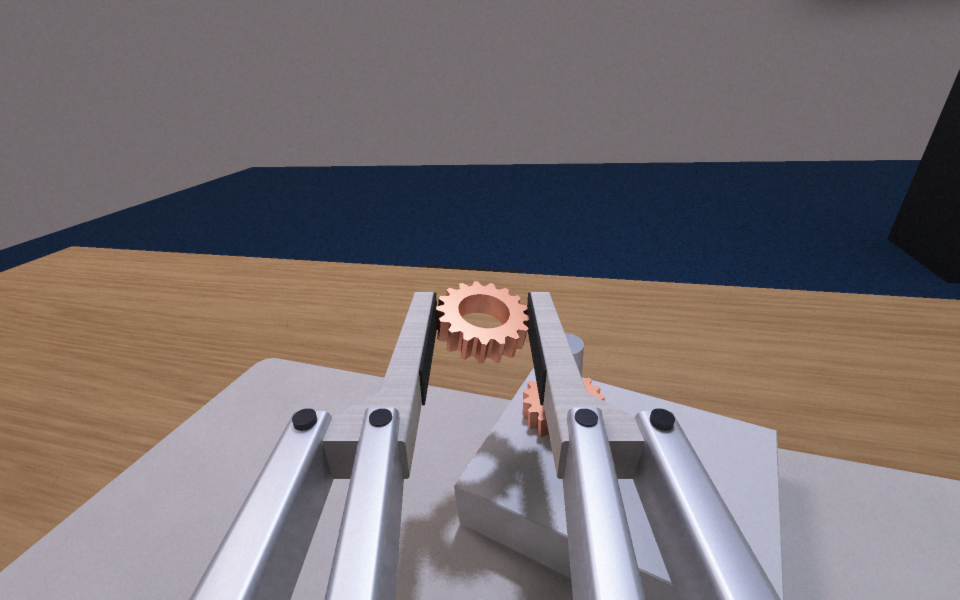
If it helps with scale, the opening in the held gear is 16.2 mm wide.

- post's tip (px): [564, 343]
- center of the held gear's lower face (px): [480, 329]
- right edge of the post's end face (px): [583, 343]
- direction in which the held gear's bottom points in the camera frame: [-0.14, 0.77, 0.62]
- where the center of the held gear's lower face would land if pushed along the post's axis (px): [482, 354]
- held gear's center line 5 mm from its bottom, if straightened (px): [479, 316]

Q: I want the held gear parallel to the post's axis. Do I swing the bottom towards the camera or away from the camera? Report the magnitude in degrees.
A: 8° towards

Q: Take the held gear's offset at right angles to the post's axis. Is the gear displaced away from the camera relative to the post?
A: No

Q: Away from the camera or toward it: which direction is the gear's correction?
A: Away from the camera.

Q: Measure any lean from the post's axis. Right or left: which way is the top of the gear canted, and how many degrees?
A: Right, 13 degrees

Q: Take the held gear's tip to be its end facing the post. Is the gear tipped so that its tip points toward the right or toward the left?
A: Its tip points toward the left.
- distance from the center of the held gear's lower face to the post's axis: 28.0 mm
